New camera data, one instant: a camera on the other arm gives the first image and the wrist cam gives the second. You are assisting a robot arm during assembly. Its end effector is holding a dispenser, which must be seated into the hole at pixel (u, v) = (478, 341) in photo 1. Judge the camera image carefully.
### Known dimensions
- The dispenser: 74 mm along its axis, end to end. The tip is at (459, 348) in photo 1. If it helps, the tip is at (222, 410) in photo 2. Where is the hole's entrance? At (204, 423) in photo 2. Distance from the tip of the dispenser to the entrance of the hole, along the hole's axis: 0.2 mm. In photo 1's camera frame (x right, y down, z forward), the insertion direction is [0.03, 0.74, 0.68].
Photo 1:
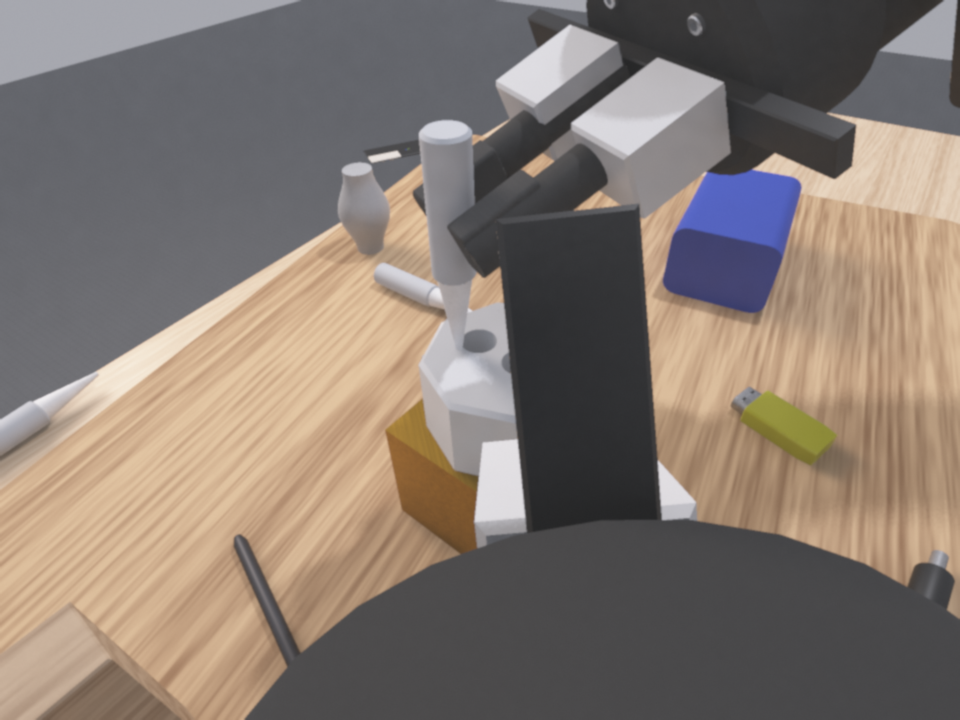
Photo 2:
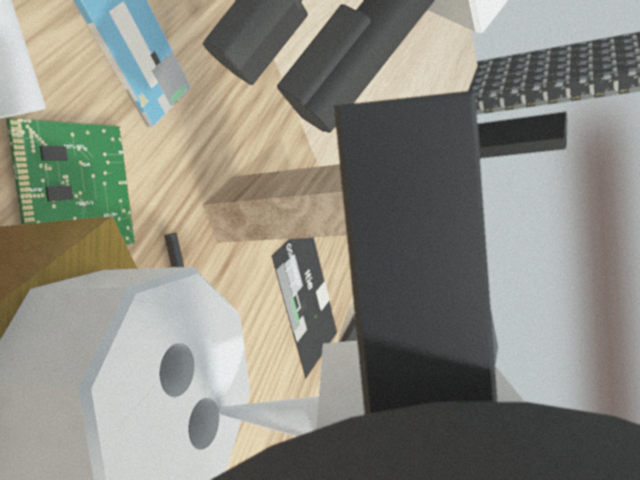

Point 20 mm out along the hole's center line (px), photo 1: (477, 293)
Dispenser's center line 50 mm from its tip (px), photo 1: (450, 215)
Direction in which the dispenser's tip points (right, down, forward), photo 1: [0.02, 0.73, 0.68]
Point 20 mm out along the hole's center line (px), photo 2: (274, 431)
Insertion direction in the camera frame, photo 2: [-0.89, 0.05, 0.44]
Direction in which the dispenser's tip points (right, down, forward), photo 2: [-0.89, 0.06, 0.45]
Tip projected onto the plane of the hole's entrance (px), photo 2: (222, 410)
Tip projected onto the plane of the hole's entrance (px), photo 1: (459, 348)

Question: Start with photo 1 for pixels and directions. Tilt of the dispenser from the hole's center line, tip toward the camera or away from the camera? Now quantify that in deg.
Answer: Away, 1°

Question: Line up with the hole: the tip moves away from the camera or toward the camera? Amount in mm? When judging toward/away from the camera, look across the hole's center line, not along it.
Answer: Away, 3 mm

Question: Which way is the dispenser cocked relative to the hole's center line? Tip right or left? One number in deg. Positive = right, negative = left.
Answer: 0

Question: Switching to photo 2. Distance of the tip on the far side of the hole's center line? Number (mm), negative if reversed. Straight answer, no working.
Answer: 7
